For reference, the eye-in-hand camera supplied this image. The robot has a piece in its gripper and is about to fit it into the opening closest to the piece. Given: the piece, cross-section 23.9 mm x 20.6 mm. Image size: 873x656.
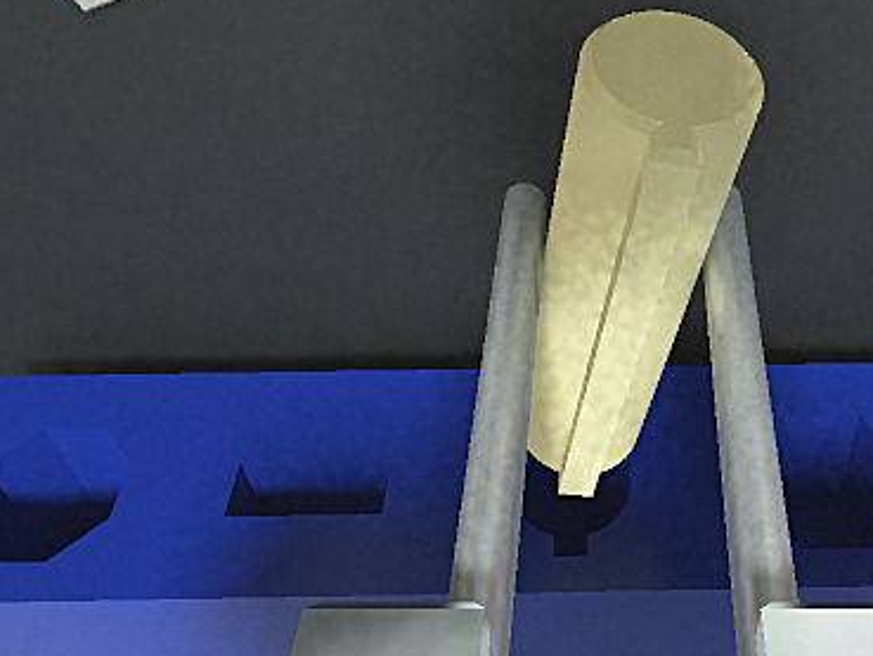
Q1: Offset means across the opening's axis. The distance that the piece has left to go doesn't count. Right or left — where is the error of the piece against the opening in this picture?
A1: Right

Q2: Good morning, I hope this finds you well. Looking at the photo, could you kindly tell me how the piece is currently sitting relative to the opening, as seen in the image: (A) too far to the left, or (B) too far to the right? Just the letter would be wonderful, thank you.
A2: B

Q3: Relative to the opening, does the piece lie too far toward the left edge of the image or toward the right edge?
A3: It lies too far toward the right edge.

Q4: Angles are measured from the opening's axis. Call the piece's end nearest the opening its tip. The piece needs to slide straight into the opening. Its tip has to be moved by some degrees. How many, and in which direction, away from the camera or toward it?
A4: 7 degrees, toward the camera.

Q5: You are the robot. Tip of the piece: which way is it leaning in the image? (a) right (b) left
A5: b
